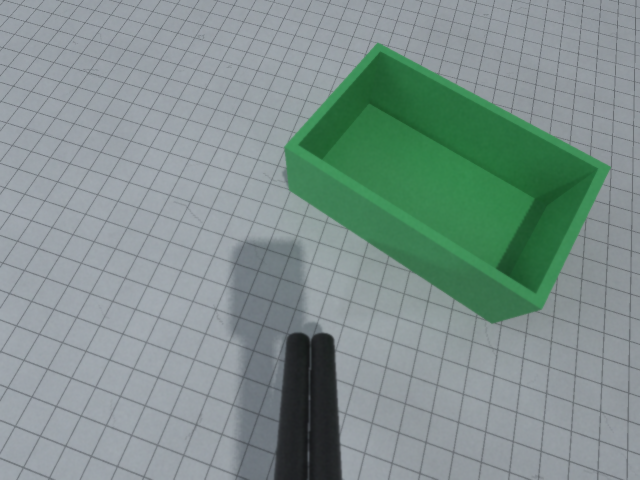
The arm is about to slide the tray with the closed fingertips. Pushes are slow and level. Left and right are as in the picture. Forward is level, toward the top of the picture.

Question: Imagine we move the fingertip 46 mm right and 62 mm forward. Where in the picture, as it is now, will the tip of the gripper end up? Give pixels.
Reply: (419, 201)

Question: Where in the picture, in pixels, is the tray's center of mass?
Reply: (430, 184)

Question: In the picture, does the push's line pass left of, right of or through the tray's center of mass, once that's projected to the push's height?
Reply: Through it

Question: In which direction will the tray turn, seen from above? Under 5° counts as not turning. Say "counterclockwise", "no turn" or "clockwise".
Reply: no turn

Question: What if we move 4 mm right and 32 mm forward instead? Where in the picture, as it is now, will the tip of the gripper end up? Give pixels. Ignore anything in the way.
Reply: (321, 268)
